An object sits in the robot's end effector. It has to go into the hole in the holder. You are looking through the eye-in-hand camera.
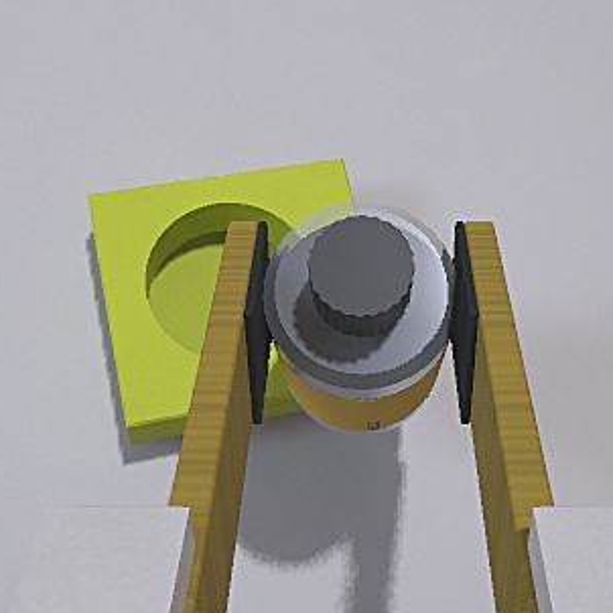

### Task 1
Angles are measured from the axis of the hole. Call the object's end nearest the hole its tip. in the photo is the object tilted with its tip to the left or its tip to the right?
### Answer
right

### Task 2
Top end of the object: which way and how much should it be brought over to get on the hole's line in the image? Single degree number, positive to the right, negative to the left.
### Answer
8°

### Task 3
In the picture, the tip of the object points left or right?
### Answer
right

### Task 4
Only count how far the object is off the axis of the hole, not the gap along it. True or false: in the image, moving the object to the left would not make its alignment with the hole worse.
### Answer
True

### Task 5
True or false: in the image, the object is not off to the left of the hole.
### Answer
True

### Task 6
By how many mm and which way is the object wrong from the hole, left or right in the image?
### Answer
30.5 mm right

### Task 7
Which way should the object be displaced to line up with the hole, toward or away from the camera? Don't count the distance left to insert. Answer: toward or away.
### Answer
away

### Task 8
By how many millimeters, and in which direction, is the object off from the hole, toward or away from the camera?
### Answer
12.6 mm toward the camera

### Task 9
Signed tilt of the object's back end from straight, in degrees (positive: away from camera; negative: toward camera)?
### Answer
-5°

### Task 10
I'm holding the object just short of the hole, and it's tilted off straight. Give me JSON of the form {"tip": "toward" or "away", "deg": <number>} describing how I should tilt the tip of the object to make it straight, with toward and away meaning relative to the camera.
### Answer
{"tip": "toward", "deg": 5}

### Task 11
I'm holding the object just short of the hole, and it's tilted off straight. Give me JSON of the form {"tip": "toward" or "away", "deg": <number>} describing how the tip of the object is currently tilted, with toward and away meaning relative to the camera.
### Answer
{"tip": "away", "deg": 5}
